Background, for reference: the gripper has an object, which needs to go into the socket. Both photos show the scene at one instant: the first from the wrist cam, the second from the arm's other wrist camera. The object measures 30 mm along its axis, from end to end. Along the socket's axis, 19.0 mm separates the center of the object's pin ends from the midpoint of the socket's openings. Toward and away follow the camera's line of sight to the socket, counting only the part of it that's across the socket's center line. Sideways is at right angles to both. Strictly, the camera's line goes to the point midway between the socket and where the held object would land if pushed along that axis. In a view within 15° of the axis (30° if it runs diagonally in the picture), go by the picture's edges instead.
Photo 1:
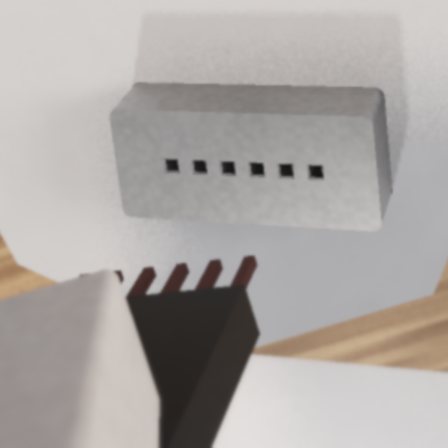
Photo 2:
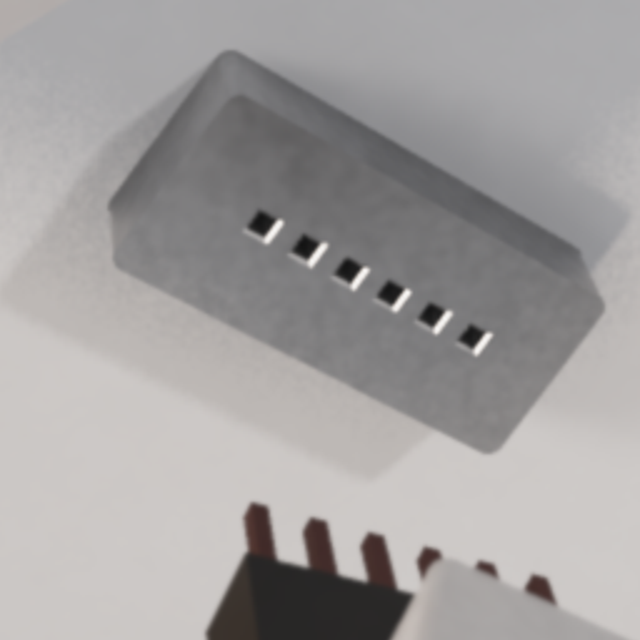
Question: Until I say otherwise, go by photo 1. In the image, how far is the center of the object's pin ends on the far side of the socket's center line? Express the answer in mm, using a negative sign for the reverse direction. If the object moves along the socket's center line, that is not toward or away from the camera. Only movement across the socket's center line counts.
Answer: -2
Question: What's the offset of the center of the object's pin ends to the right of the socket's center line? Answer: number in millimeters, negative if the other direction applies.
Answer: -1
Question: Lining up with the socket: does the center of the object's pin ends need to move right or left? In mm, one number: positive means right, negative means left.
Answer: 1
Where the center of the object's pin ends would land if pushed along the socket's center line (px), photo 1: [240, 143]
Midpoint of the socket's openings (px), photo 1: [242, 169]
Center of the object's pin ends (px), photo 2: [400, 548]
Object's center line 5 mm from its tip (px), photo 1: [141, 312]
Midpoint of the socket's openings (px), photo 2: [370, 284]
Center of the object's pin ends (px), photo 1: [166, 269]
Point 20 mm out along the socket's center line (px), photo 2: [440, 518]
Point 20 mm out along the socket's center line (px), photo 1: [164, 307]
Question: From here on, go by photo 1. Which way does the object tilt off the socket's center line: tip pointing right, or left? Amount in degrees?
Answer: 0 deg
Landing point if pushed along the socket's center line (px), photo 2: [341, 320]
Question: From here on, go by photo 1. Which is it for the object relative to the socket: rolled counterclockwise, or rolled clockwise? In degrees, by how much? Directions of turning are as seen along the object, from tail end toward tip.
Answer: 11 deg counterclockwise
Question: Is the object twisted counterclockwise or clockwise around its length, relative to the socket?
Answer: Counterclockwise
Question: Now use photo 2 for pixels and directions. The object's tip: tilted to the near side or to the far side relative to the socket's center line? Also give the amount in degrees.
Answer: 0 deg
